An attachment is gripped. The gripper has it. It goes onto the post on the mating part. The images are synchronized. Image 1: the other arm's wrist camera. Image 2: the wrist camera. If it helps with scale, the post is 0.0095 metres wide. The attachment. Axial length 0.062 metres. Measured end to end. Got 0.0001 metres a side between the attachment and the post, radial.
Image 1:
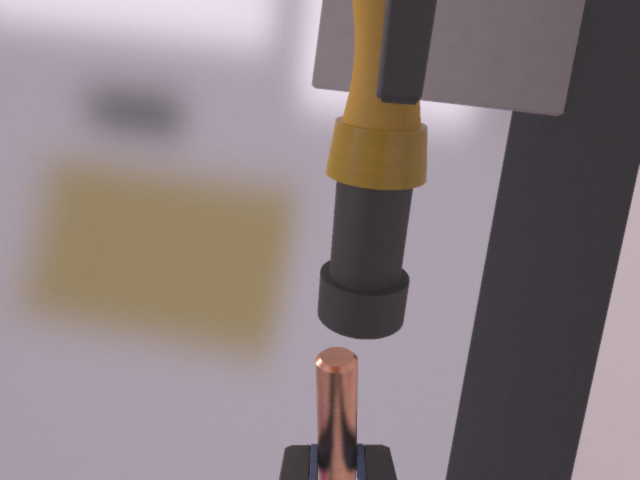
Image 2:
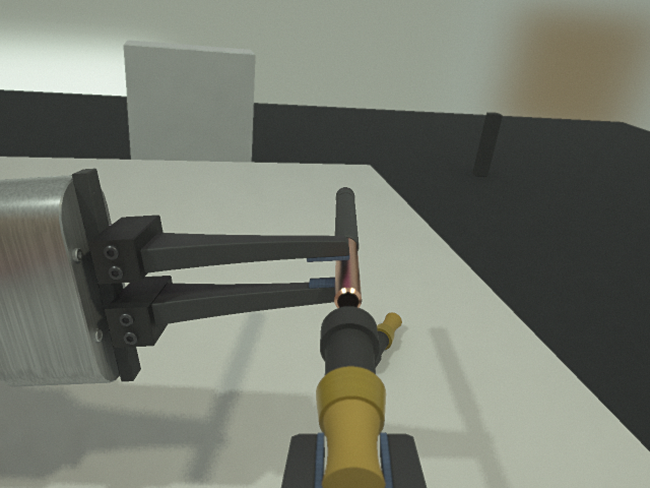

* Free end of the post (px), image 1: (336, 356)
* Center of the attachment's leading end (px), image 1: (360, 315)
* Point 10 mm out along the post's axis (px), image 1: (336, 317)
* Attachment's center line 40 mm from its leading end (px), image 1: (380, 129)
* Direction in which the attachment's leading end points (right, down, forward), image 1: [-0.06, 0.92, 0.39]
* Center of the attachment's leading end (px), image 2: (348, 330)
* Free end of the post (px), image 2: (348, 301)
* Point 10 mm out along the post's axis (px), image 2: (348, 315)
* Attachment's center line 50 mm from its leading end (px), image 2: (352, 448)
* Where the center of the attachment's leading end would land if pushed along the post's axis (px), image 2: (348, 314)
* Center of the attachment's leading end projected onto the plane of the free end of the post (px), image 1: (359, 356)

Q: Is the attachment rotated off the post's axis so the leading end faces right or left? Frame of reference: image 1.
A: Left

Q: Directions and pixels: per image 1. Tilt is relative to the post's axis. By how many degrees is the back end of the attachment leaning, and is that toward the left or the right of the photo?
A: 5°, toward the right.

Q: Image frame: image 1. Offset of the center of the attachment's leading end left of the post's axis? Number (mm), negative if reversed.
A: -5.1
